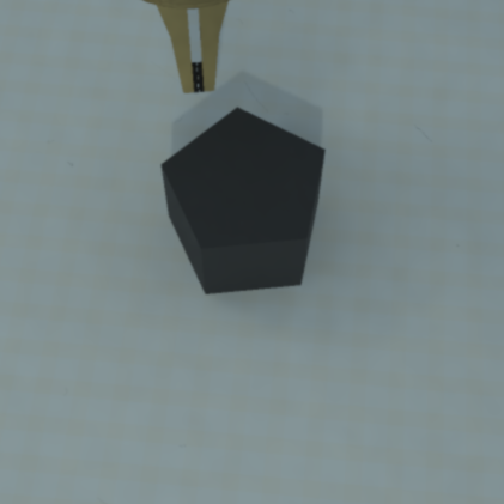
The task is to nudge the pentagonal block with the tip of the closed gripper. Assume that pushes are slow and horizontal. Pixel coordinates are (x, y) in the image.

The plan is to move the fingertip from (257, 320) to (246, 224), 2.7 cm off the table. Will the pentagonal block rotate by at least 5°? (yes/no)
no
